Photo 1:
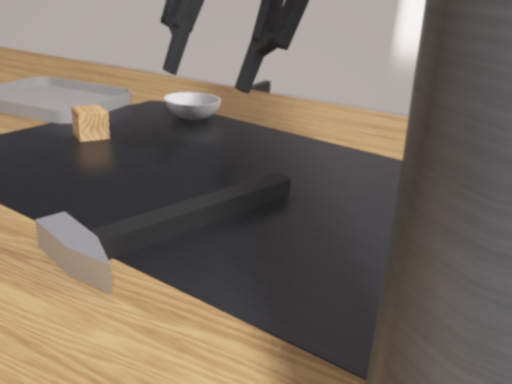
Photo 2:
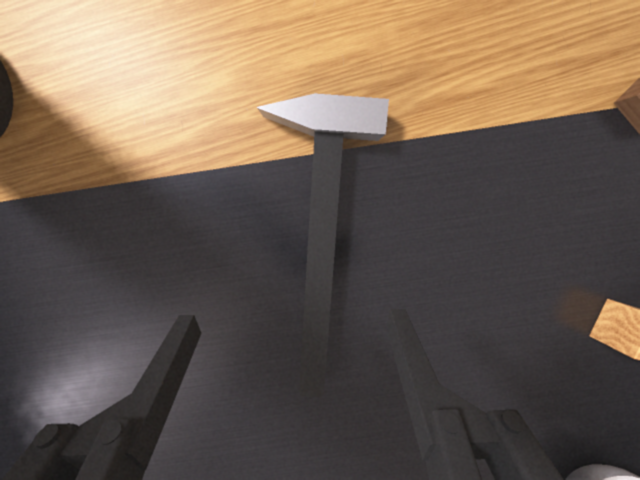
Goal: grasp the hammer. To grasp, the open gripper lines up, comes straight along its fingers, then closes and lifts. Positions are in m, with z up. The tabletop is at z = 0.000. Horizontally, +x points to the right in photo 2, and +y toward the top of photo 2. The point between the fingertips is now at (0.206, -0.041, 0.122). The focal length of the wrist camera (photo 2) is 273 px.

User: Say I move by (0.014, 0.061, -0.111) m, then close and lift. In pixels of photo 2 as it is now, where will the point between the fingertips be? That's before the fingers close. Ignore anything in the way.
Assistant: (323, 176)

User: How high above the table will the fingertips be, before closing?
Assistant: 0.011 m

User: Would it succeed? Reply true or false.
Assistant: true
